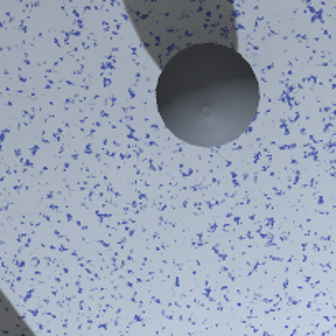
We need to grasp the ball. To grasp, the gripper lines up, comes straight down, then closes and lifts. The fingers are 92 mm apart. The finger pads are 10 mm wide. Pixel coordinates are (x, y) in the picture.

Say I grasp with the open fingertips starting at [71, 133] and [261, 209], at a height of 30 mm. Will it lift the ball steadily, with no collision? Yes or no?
No
